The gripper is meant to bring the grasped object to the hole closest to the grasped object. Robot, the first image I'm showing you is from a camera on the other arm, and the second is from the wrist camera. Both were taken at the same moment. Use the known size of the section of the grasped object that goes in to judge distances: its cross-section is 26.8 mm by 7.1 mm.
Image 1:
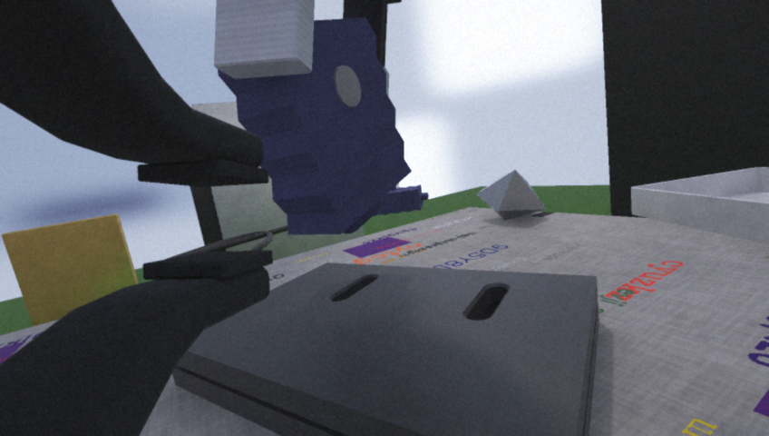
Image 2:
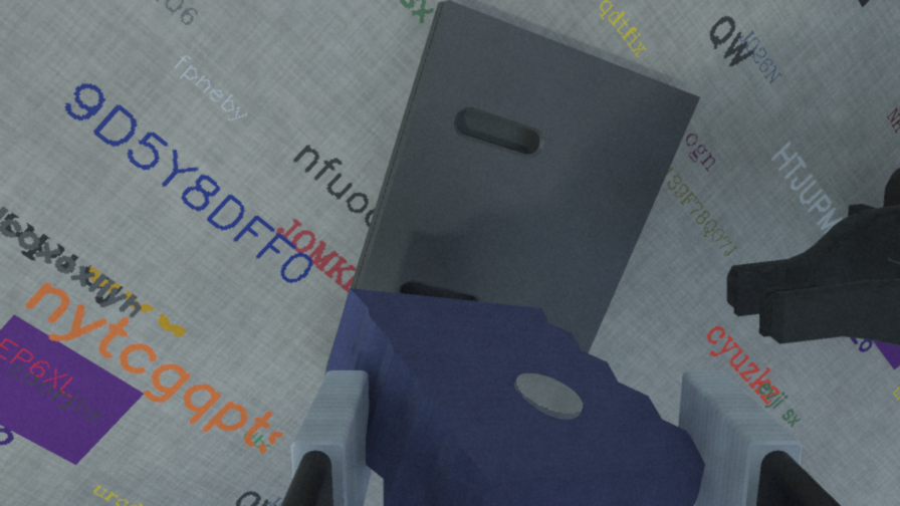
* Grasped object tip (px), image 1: (363, 219)
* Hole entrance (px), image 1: (355, 286)
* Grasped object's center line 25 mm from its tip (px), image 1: (344, 163)
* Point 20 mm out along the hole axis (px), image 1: (346, 240)
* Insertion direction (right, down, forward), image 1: [0.16, 0.97, 0.17]
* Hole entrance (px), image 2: (440, 300)
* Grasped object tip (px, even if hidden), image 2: (426, 326)
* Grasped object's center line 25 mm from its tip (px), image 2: (467, 375)
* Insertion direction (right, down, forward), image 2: [-0.21, -0.34, 0.92]
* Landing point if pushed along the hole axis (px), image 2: (411, 288)
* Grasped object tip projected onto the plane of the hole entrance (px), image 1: (373, 277)

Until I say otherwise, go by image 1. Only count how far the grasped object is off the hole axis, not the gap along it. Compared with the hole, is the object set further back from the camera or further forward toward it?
Further back

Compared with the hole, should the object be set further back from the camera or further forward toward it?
Further forward

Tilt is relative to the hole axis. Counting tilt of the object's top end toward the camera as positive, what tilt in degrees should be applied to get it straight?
-12°

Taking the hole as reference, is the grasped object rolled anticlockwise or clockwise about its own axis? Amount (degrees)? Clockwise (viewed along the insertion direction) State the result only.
Anticlockwise, 1°

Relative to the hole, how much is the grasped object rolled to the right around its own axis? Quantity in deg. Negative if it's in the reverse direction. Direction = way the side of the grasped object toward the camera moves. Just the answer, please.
1

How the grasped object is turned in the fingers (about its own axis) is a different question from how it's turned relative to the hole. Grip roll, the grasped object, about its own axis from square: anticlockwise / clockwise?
Clockwise

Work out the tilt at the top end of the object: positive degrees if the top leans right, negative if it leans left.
-9°

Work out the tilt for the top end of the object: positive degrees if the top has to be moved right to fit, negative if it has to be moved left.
+9°
